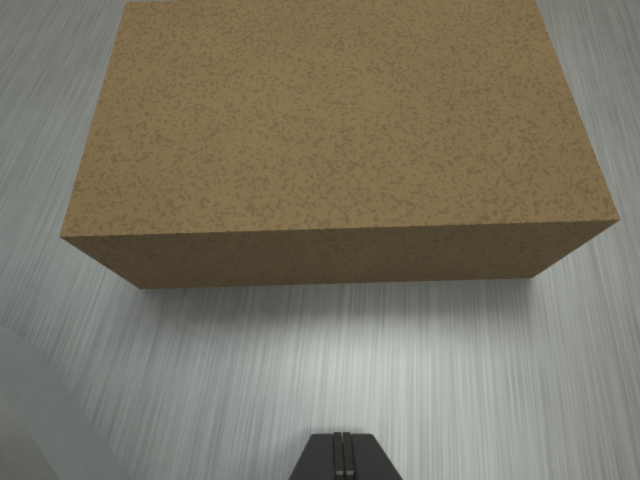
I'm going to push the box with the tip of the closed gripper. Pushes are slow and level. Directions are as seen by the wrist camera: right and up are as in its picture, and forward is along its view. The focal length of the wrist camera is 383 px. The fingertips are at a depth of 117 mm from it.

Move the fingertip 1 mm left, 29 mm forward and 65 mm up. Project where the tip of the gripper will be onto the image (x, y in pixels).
(334, 230)

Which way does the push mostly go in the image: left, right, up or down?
up

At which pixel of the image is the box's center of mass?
(331, 141)

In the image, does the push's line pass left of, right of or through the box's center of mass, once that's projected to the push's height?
Through it

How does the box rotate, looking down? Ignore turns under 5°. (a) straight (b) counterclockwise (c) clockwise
a

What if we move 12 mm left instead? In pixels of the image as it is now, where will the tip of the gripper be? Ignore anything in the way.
(304, 442)

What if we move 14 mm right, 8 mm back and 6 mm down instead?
(393, 478)
